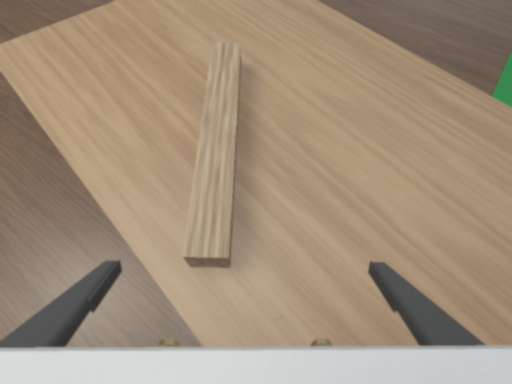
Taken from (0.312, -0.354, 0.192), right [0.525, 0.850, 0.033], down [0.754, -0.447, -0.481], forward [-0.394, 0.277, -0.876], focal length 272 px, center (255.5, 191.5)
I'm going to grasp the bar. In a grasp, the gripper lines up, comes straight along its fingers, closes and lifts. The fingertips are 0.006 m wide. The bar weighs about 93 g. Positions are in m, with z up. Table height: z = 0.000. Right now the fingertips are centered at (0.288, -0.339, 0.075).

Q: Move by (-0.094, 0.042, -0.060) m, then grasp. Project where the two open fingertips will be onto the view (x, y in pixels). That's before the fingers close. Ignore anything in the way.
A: (165, 154) and (297, 156)

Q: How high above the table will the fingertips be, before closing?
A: 0.015 m

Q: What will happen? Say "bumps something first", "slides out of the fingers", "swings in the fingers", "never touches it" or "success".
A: success

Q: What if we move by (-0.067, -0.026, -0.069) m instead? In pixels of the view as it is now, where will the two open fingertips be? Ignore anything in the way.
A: (93, 226) and (241, 227)

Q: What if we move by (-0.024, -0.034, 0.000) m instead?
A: (21, 258) and (271, 259)

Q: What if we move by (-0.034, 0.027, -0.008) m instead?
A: (157, 186) and (357, 189)

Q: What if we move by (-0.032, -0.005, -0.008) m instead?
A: (95, 218) and (310, 220)
